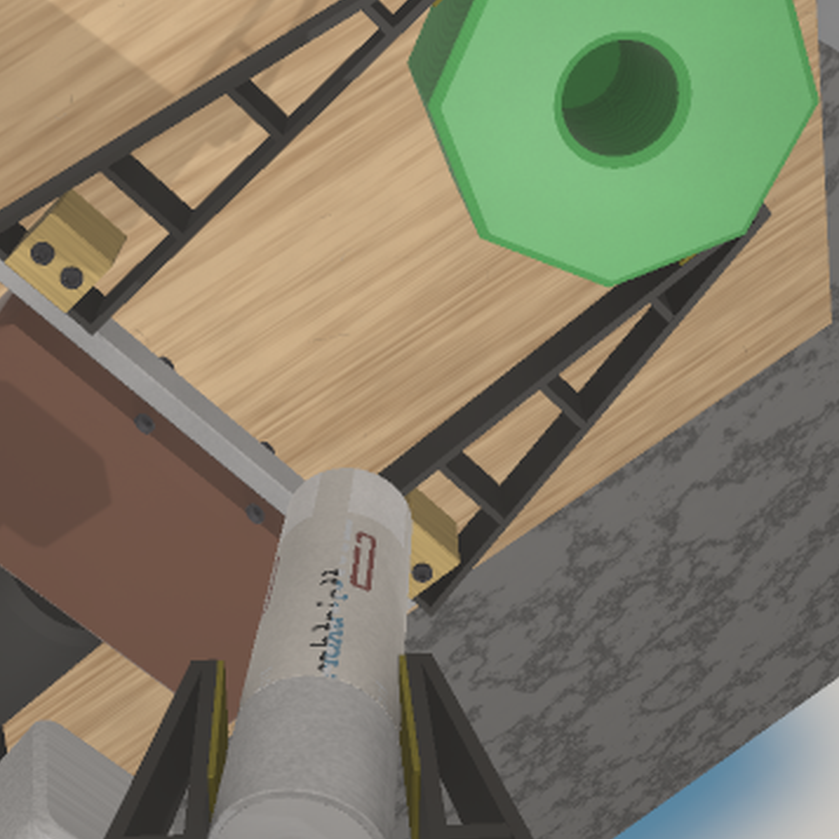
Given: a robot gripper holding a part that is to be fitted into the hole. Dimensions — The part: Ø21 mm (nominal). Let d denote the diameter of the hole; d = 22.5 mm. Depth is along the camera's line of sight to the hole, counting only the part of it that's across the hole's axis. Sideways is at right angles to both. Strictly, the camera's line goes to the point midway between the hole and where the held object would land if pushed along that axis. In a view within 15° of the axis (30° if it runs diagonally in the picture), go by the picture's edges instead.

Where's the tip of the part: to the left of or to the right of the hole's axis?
left
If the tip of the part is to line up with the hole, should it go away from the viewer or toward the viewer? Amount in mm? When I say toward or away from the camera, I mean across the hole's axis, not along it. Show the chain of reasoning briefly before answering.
Leading end at (349, 521), hole at (622, 101)
Gap along the axis ≈ 52.3 mm
Pushed straight in, it lands at (338, 385)
Its miss has a component of 146.7 px away from the viewer
Scale that way ≈ 4.7 px/mm
Offset = 146.7 / 4.7 = 31.2 mm
=> 31.2 mm toward
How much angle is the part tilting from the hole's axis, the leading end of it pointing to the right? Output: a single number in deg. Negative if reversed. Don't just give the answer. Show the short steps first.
Leading end at (349, 521)
50 mm back along its center line: (316, 736)
If it were straight, that would be at (366, 735)
The difference has a component of 45.0 px to the left
At about 7.68 px/mm, that's 45.0 / 7.68 = 5.9 mm
Its back end leans asin(5.9 / 50) = 7° that way, so its leading end points to the right
=> 7
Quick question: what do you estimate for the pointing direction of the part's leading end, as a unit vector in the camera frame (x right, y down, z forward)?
[0.09, -0.38, 0.92]
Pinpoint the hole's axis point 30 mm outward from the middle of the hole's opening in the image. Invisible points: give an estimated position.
(669, 139)
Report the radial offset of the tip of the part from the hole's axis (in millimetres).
79.9
